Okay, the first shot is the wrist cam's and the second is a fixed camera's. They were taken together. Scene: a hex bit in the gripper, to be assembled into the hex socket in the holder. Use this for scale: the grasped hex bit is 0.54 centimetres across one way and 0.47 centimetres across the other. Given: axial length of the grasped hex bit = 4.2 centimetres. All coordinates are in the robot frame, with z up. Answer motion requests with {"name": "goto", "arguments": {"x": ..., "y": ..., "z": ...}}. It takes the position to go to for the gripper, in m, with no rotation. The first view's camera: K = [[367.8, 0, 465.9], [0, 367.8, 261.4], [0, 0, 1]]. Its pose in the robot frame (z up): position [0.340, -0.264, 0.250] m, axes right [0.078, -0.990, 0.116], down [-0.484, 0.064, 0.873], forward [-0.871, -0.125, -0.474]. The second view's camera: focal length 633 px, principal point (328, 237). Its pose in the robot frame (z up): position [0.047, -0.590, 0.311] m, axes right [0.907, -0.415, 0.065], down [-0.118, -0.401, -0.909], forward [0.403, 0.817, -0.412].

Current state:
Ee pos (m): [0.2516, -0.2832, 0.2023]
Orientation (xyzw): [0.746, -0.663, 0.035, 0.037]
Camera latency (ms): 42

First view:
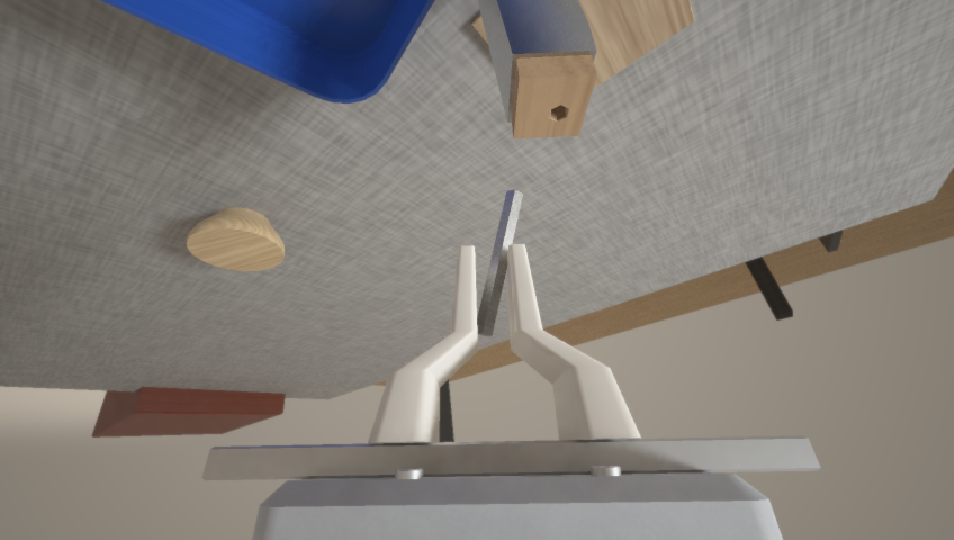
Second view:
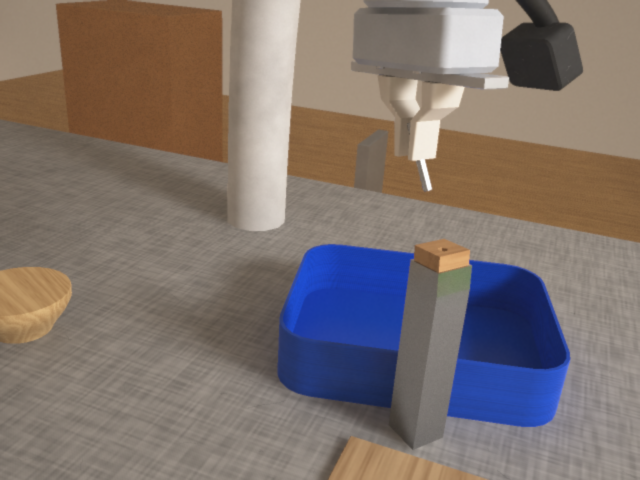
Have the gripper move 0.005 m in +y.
{"name": "goto", "arguments": {"x": 0.2516, "y": -0.2782, "z": 0.2023}}
